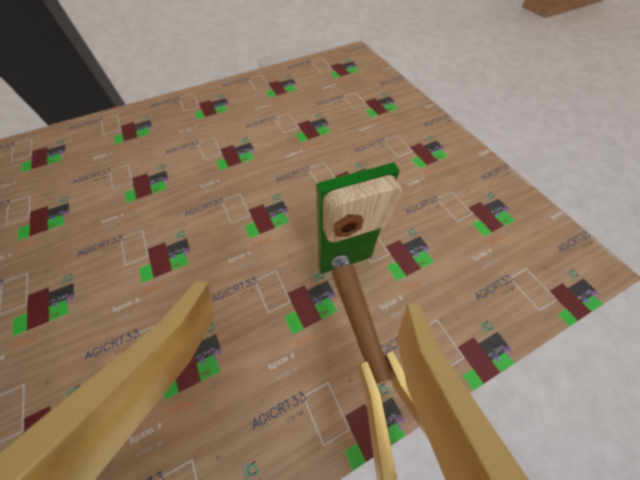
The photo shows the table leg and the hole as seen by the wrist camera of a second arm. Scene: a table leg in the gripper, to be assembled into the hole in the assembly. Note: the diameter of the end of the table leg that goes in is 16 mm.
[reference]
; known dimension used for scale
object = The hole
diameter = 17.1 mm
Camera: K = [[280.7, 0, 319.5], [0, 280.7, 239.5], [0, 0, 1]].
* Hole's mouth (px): (349, 228)
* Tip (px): (339, 259)
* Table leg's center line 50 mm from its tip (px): (356, 309)
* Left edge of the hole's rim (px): (341, 232)
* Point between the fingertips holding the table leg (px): (374, 359)
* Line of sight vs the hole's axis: 61.4°
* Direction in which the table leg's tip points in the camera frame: [-0.27, -0.83, 0.48]
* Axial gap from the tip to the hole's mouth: 21.1 mm
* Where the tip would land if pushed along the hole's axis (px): (331, 242)
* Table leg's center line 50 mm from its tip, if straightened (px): (360, 307)
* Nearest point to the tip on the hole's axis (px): (358, 246)

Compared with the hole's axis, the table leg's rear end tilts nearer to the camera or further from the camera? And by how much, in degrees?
0.0°

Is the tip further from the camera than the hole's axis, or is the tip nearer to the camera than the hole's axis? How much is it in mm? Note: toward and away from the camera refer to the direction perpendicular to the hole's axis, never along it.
Further, 10.5 mm

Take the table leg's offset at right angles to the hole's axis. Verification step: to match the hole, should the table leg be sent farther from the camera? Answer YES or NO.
NO
